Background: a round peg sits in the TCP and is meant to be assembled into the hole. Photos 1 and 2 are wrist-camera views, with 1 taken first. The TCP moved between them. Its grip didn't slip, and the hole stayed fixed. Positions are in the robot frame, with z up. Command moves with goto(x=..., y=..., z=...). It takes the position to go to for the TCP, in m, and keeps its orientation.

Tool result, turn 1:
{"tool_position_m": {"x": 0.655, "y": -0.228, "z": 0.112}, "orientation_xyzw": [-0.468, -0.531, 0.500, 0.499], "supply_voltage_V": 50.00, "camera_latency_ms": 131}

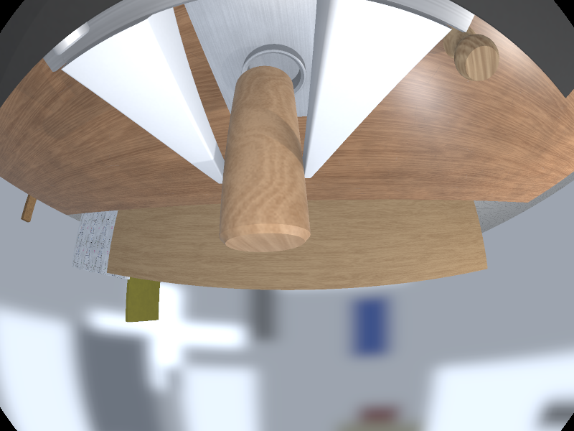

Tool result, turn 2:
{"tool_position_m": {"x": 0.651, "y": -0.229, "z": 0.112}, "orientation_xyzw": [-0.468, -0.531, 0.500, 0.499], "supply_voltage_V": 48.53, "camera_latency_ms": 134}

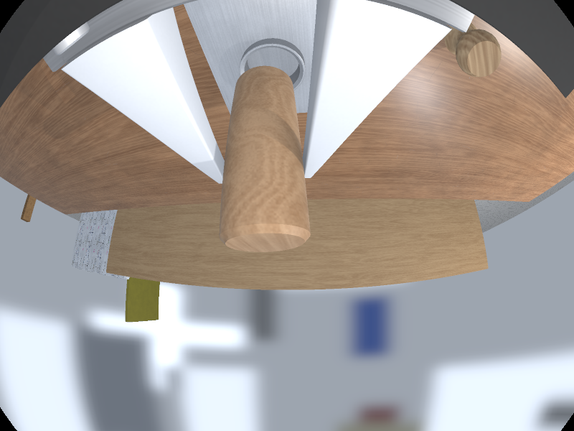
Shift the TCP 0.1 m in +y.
goto(x=0.651, y=-0.129, z=0.112)
